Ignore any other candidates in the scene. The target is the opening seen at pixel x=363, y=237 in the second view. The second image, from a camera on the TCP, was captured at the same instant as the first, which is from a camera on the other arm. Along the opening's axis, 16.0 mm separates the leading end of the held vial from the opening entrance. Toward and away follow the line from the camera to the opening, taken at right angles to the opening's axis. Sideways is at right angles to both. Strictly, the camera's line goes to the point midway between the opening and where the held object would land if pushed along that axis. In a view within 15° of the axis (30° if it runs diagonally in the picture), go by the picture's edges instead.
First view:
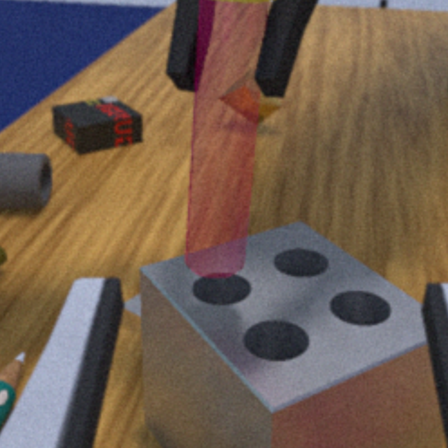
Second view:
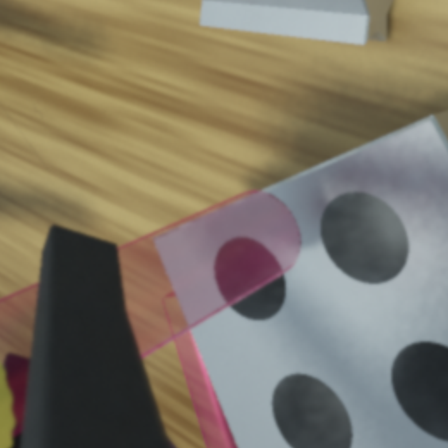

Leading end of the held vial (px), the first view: [214, 263]
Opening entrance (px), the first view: [221, 288]
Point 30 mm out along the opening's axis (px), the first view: [222, 197]
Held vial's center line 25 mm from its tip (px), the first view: [220, 181]
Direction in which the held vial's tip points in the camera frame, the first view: [-0.09, 0.93, 0.35]
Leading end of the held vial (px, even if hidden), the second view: [264, 230]
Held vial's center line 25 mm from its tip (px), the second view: [189, 270]
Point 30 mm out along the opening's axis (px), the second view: [289, 276]
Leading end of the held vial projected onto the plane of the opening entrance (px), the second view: [303, 214]
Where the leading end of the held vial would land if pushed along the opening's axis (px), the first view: [214, 312]

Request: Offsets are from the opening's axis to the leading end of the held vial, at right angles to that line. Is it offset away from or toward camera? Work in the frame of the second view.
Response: Away

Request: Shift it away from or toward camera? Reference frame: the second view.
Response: Toward

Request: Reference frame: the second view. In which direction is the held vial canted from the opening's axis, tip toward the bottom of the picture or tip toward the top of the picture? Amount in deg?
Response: Up, 2.1°

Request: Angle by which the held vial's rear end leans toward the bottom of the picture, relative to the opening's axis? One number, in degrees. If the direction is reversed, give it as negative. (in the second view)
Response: 2.1

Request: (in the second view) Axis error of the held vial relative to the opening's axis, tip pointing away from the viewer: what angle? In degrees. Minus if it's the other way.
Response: -3.0

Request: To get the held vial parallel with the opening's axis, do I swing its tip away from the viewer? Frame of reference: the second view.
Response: Yes

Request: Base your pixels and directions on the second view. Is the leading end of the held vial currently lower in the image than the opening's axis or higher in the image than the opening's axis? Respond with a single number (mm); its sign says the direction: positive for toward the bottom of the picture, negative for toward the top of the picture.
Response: -8.8

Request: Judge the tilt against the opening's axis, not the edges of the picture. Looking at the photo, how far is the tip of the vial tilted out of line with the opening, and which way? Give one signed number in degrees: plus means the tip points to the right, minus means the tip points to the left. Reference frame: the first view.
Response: -3.4°
